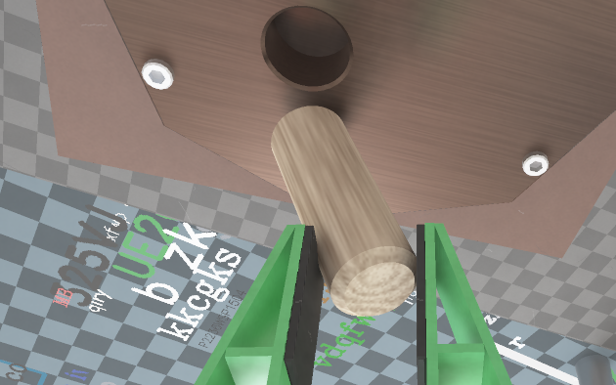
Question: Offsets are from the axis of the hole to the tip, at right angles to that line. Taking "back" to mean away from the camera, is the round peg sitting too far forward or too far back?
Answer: too far back
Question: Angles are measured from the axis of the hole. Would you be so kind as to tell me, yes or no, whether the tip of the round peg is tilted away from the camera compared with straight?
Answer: Yes
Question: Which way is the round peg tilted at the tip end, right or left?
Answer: Left
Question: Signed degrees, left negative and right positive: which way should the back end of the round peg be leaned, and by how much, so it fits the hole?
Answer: -20°
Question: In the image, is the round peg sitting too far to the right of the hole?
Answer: Yes
